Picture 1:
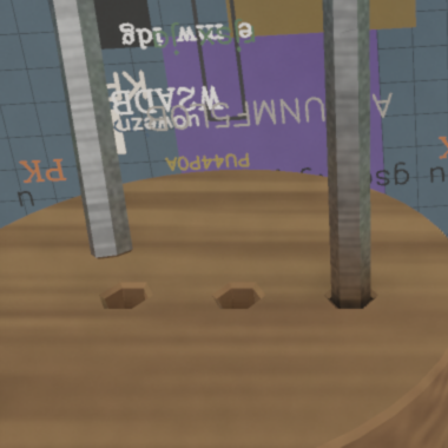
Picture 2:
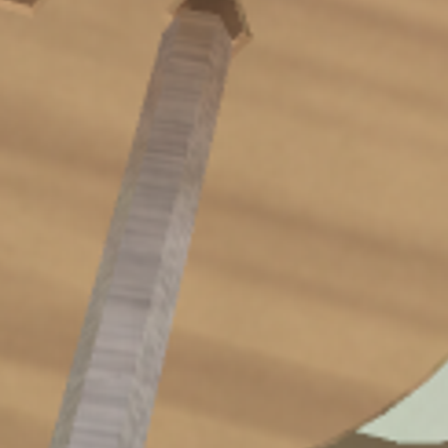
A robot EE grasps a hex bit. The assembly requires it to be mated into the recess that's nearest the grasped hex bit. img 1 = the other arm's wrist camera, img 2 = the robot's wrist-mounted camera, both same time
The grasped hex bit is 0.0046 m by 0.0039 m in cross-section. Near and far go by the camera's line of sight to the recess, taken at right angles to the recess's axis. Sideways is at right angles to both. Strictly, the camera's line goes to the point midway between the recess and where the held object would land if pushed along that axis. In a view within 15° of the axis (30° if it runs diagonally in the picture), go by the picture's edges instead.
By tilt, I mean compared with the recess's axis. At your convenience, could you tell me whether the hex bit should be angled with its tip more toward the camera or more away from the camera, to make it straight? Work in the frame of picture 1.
Away

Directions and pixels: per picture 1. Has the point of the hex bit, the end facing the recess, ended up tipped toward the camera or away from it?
Toward the camera

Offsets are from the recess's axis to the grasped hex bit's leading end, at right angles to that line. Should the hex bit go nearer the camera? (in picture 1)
No

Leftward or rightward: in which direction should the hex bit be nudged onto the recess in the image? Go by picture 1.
Rightward

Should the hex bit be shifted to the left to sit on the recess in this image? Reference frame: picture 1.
No

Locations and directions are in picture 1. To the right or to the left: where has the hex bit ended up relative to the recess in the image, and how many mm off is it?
To the left, 0.7 mm
